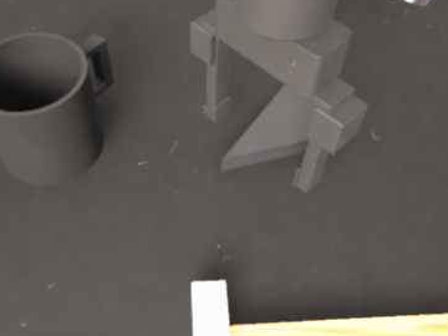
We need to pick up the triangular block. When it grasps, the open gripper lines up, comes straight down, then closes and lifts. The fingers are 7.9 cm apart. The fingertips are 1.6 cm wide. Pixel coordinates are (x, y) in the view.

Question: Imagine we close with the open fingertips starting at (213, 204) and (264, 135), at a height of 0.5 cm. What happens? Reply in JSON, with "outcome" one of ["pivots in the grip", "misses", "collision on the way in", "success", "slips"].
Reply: {"outcome": "collision on the way in"}
